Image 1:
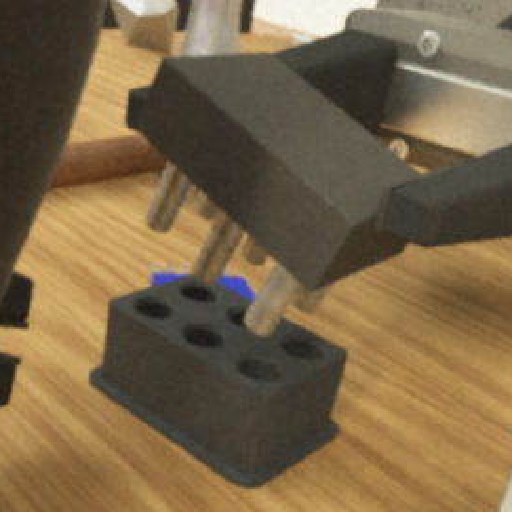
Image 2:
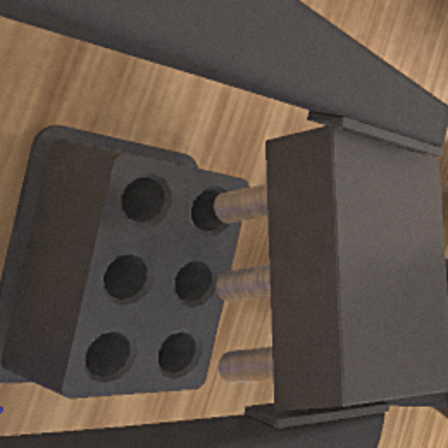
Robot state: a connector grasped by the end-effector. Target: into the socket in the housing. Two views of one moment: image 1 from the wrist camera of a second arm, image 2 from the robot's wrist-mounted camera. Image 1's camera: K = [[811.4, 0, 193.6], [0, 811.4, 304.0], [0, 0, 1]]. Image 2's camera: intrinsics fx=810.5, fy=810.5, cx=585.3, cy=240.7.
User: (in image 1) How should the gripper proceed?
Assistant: Tilt the connector's back end 15 deg left and 11 deg away from the camera, pivoting on its leading end. Shift the connector 0.16 cm right and 0.60 cm away from the camera. Then guide it straight in.
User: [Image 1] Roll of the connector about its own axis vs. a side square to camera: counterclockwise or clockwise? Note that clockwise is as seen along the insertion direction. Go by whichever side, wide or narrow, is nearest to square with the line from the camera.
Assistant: clockwise
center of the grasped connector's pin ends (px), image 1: [230, 263]
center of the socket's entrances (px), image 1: [227, 326]
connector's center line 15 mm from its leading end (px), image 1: [270, 190]
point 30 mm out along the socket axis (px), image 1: [259, 161]
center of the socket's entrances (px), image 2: [164, 280]
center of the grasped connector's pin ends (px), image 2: [260, 287]
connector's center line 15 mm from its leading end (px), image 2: [334, 276]
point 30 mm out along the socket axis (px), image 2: [303, 325]
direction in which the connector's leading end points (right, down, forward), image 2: [-0.91, 0.13, 0.40]
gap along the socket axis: 1.43 cm
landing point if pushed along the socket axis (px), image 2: [198, 269]
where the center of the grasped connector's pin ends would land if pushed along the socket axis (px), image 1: [215, 340]
